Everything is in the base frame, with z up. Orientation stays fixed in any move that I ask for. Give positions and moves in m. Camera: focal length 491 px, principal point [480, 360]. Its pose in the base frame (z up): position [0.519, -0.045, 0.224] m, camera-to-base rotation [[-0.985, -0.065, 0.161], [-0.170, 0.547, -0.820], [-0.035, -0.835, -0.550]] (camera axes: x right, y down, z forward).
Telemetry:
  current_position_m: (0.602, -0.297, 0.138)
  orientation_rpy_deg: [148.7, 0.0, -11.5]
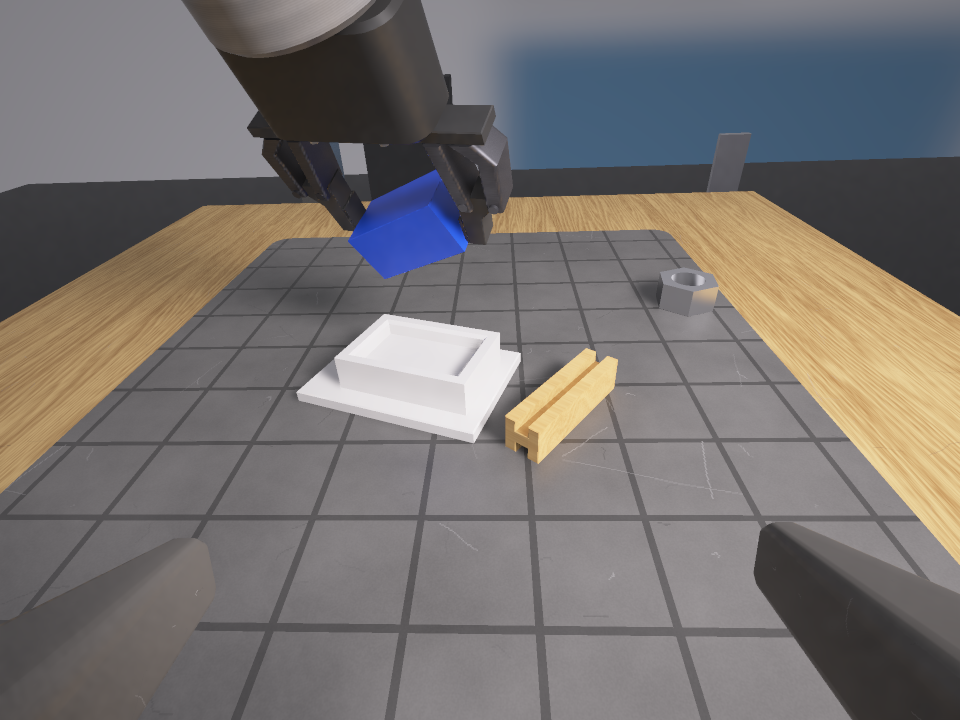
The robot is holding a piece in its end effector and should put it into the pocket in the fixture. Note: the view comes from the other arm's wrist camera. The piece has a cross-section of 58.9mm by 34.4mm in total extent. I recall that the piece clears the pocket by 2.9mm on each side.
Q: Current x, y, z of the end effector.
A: (0.602, -0.297, 0.138)
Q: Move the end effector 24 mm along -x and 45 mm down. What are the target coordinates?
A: (0.578, -0.297, 0.093)
